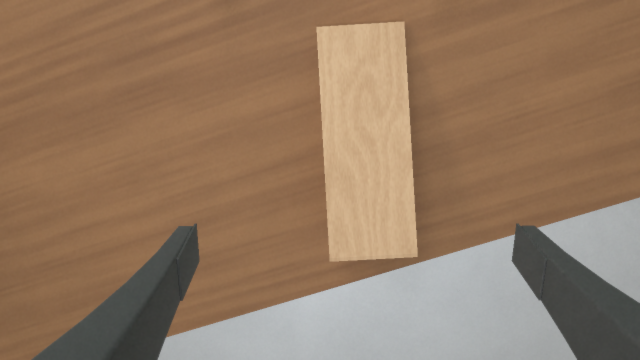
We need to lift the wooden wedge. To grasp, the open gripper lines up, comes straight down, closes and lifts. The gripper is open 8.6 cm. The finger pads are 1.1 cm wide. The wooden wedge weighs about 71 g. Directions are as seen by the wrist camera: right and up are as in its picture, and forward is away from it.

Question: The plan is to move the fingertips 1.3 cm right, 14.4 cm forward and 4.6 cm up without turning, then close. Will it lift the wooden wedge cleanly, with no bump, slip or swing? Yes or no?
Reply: Yes

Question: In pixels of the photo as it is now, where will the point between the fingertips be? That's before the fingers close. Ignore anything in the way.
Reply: (363, 125)
